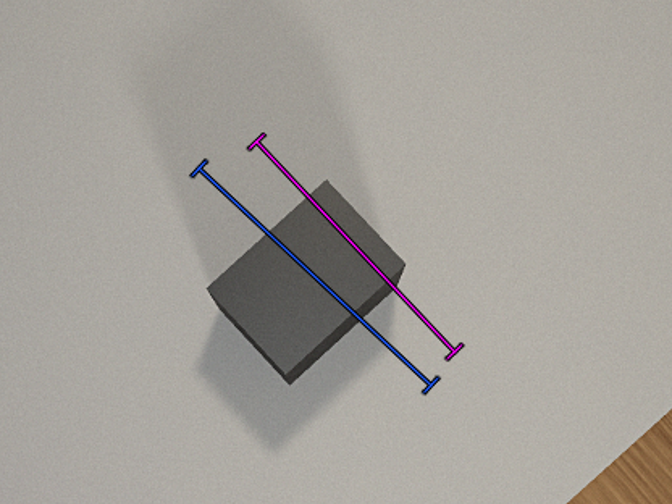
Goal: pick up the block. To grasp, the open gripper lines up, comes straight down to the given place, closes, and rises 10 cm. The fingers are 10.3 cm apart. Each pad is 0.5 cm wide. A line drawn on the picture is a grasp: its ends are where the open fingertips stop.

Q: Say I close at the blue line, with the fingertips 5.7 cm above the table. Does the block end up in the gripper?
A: No
